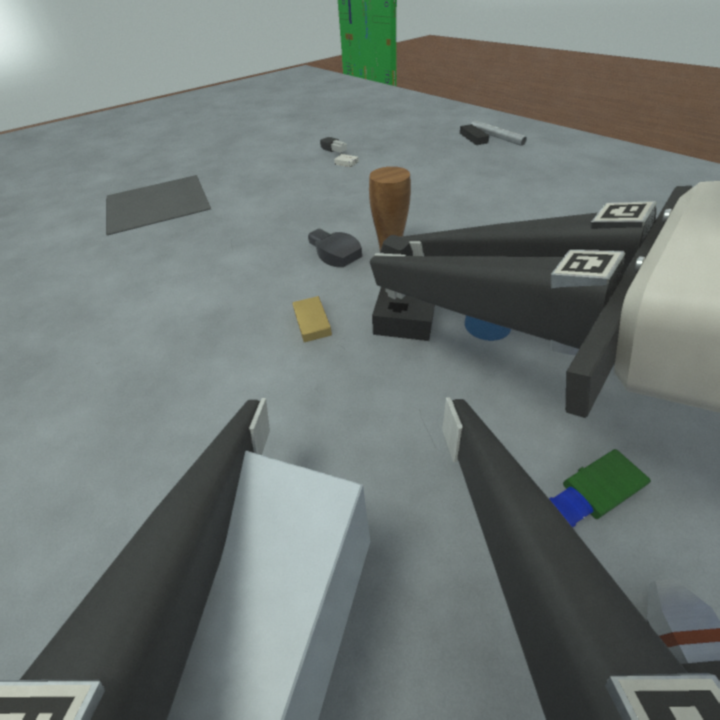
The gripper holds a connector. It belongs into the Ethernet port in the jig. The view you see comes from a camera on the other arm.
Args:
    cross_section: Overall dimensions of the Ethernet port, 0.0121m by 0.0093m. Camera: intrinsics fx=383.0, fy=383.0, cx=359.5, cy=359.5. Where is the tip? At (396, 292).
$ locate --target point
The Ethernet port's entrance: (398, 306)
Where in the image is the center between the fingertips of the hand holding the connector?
(386, 260)

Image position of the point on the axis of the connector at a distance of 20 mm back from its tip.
(396, 265)

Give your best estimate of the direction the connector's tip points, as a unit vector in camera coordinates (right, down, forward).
[0.08, 0.60, 0.80]

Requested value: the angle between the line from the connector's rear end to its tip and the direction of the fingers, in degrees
71

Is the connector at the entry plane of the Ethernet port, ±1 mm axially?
No

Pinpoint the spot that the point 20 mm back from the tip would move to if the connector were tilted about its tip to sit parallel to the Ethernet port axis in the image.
(397, 263)

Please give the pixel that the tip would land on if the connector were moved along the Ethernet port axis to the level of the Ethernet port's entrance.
(396, 308)

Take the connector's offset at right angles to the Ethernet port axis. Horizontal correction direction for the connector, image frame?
right

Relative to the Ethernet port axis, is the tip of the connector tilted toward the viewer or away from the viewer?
Away

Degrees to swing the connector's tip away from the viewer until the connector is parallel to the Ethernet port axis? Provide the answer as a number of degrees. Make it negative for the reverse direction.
-6

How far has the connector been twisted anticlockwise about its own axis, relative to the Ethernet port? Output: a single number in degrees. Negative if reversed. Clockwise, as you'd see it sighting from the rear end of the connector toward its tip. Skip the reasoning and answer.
-26

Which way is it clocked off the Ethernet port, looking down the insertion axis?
Clockwise

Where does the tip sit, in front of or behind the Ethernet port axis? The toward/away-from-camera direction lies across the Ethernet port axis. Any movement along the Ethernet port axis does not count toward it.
In front

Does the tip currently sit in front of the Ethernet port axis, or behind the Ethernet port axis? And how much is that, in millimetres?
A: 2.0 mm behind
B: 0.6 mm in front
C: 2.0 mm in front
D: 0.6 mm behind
C

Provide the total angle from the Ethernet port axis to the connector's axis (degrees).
6
